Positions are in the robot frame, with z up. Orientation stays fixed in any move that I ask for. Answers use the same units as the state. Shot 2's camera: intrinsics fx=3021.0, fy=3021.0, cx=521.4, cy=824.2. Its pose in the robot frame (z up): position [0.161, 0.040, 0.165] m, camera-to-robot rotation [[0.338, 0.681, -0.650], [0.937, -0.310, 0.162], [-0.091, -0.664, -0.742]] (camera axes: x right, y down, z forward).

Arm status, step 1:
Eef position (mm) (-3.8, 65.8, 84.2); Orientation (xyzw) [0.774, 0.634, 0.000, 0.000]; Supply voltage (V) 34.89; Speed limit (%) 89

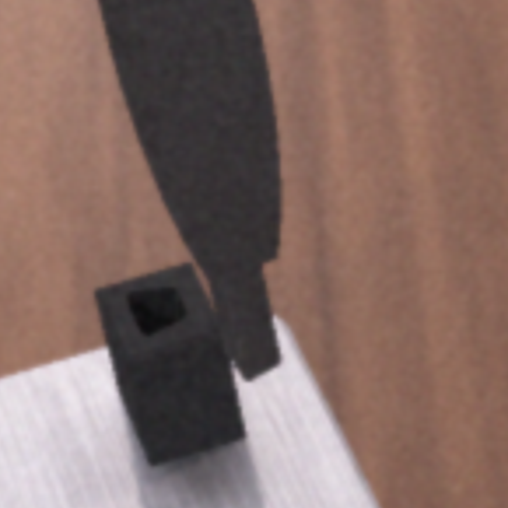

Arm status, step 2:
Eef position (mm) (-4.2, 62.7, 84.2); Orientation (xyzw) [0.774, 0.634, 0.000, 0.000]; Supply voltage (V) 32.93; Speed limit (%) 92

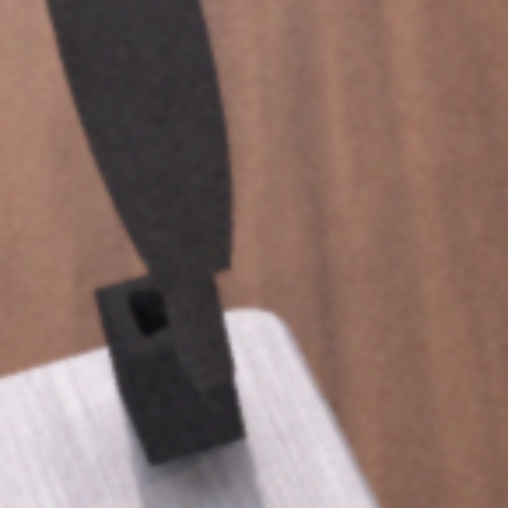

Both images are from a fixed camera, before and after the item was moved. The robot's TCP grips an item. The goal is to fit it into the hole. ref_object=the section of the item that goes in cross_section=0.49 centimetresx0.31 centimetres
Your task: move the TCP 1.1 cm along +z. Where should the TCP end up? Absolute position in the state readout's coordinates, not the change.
(-4.2, 62.7, 95.2)
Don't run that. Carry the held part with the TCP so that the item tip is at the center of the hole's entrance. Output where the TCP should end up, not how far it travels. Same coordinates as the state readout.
(-12.6, 61.2, 83.9)
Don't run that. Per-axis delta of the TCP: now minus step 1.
(-0.4, -3.1, 0.0)
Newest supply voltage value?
32.93 V
